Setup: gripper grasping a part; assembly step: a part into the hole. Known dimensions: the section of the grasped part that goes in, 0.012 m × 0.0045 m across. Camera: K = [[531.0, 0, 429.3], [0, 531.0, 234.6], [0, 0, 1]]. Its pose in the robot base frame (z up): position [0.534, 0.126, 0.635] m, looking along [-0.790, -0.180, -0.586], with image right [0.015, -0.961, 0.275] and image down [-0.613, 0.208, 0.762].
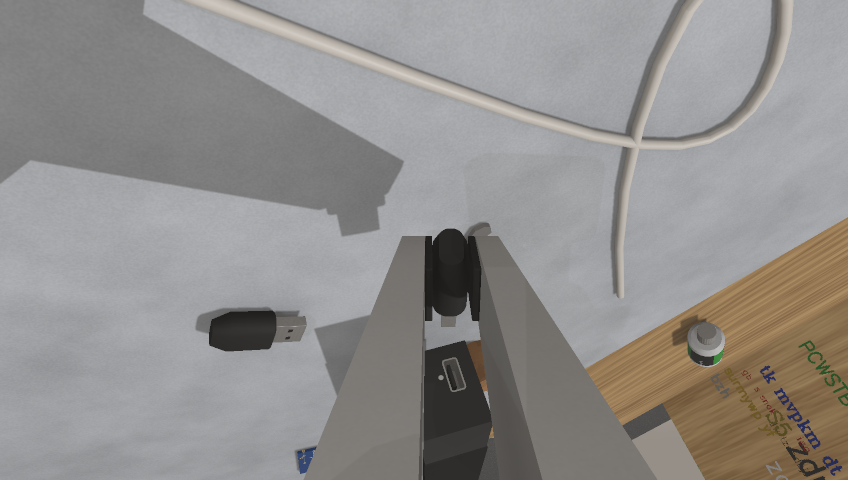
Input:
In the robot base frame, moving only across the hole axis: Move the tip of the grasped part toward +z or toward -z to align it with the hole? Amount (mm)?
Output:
-z, 1.3 mm

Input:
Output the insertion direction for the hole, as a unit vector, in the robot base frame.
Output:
[-1.00, -0.02, 0.00]

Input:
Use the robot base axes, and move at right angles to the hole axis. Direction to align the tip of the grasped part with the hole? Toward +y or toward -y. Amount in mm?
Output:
-y, 4.5 mm

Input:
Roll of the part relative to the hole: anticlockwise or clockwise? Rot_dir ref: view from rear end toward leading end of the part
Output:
clockwise

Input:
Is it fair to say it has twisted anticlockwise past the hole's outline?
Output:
No

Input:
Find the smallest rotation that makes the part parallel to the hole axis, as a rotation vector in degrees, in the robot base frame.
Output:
[0, 0, 0]

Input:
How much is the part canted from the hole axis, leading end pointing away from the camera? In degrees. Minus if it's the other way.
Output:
0

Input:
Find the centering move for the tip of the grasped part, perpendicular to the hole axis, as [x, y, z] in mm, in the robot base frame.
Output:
[0.1, -4.5, -1.3]
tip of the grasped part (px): (447, 310)
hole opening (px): (453, 374)
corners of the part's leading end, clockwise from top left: (440, 293), (454, 293), (455, 327), (440, 327)
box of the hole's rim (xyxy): [443, 358, 465, 390]
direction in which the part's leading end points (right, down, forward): [0.00, 0.61, 0.79]
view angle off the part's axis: 30°
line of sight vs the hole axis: 23°
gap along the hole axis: 56.1 mm
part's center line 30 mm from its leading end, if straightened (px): (450, 254)
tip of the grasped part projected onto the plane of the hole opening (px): (444, 380)
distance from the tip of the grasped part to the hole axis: 4.7 mm
